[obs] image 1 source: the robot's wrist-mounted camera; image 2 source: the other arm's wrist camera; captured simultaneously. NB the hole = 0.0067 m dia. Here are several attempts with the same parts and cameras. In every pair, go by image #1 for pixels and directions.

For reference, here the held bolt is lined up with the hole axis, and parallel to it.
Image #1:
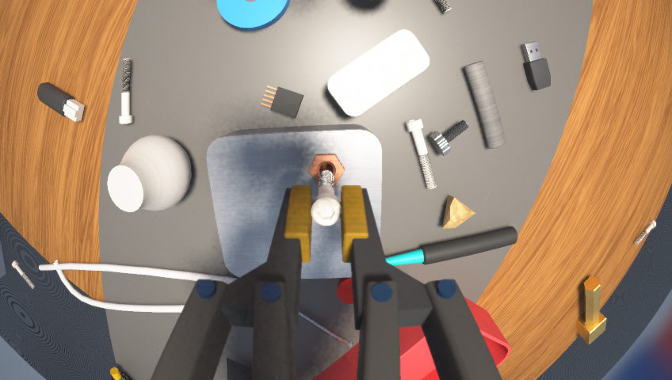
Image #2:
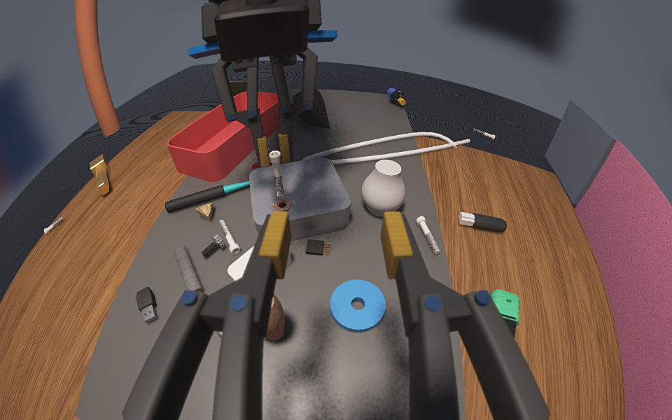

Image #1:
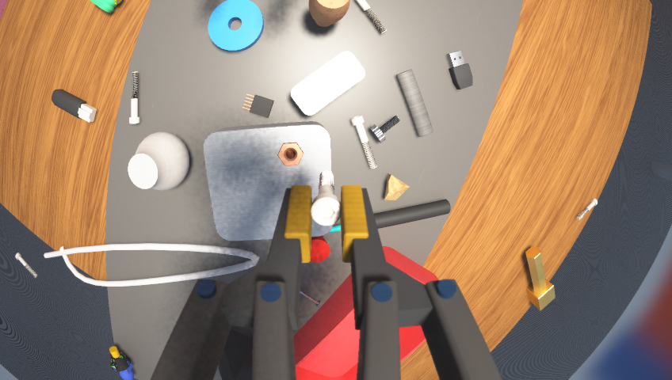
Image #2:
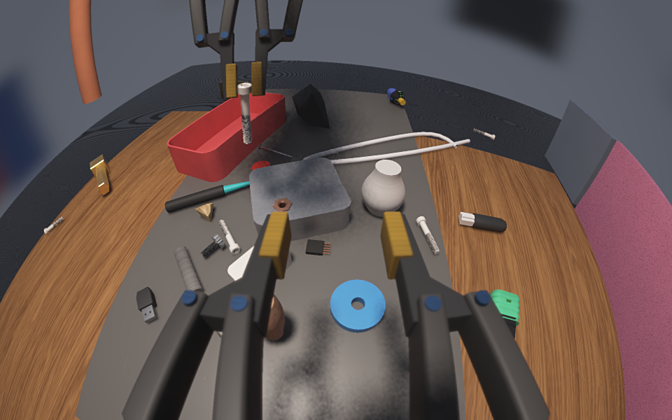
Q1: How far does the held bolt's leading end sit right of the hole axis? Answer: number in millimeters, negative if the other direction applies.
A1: 18
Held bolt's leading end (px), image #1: (326, 176)

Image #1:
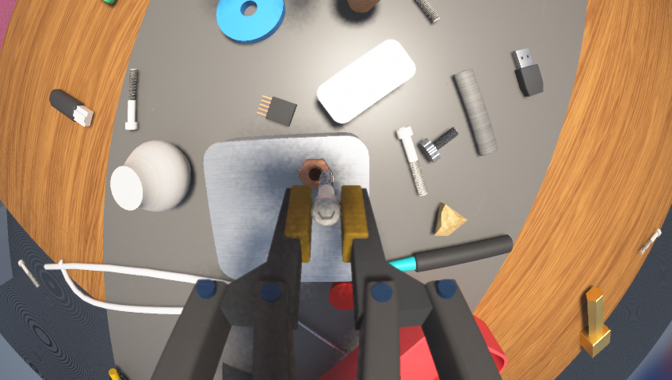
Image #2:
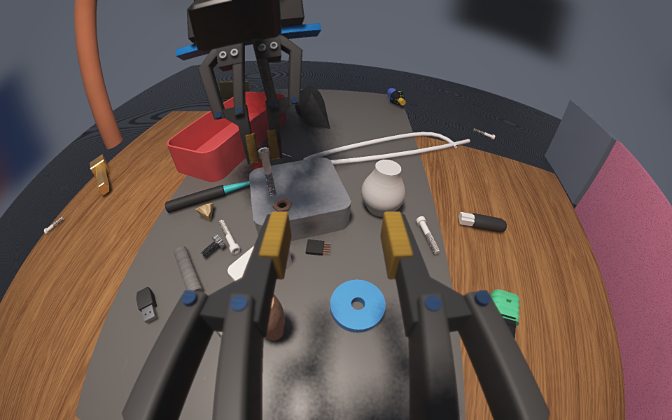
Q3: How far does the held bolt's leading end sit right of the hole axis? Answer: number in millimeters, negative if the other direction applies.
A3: 6
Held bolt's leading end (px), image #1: (326, 176)

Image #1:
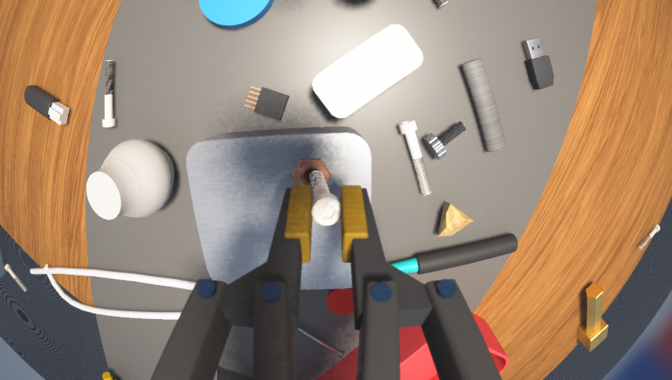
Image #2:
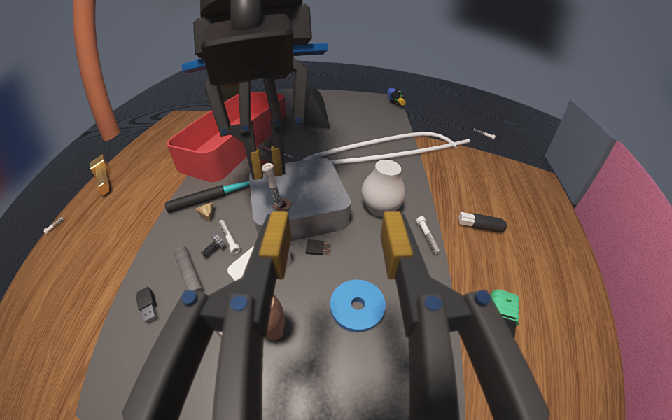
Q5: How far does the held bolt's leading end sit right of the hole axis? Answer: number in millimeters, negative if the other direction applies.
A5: 2
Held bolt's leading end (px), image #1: (316, 176)

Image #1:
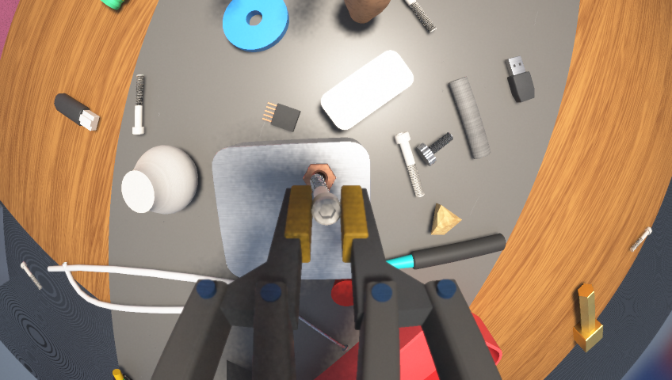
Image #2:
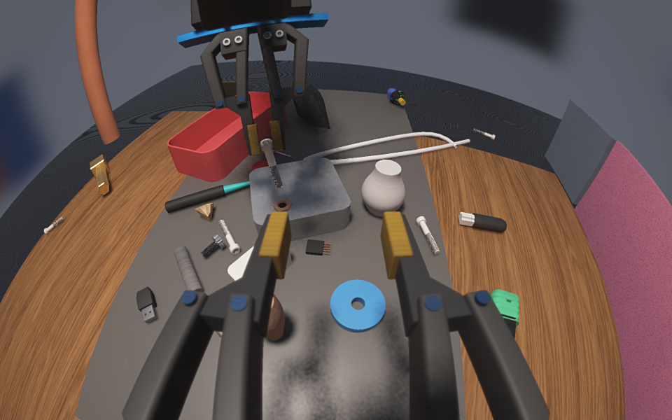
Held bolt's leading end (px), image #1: (316, 180)

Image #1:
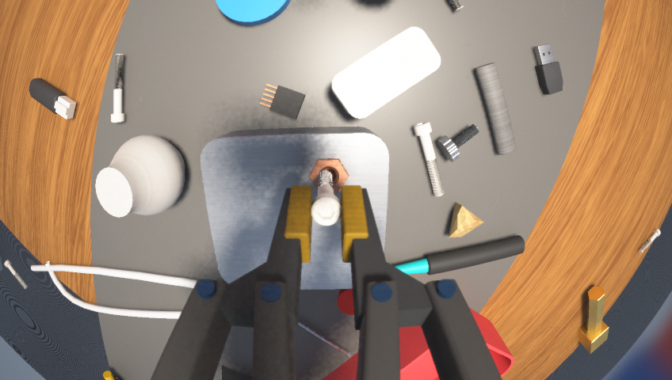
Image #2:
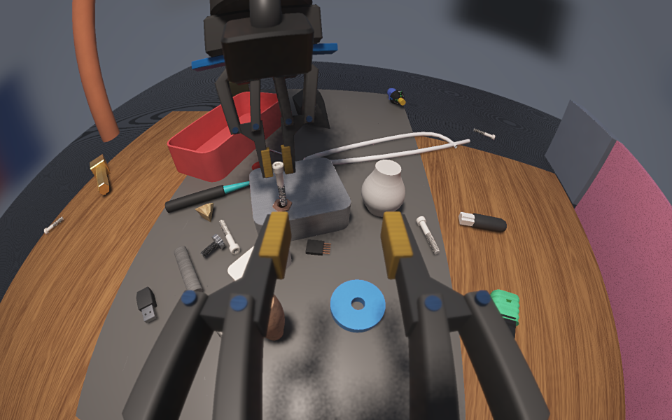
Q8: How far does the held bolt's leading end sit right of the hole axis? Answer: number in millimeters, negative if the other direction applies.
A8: -2
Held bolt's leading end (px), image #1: (325, 176)
